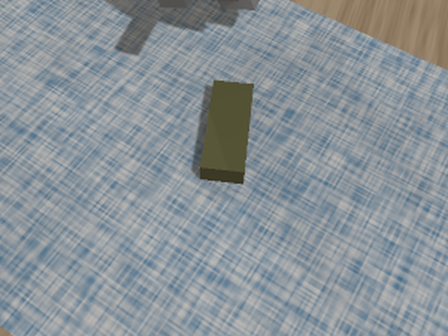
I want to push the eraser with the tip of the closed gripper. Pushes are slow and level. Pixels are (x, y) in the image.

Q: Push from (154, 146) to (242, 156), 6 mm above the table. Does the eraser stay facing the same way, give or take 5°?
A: No
